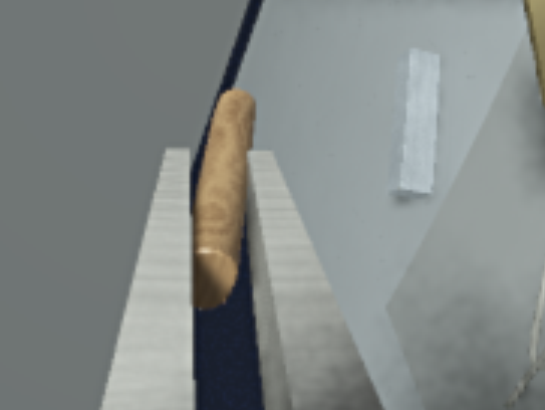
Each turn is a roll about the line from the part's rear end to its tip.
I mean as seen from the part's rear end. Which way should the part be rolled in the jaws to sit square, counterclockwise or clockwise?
Counterclockwise
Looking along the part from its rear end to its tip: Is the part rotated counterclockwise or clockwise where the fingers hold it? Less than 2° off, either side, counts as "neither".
Clockwise
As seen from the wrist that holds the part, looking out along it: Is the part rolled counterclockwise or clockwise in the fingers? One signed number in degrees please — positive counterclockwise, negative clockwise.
-15.3
